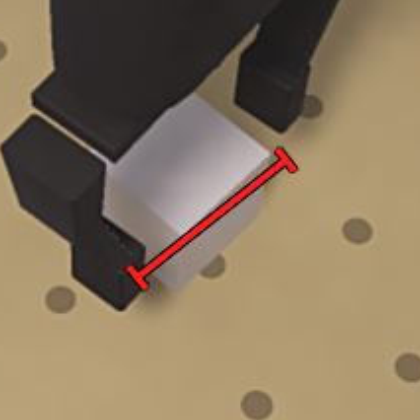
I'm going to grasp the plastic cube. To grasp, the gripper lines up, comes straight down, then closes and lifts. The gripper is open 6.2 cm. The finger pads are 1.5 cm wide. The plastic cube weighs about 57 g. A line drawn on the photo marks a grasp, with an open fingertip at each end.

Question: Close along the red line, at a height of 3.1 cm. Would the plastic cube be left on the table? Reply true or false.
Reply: false
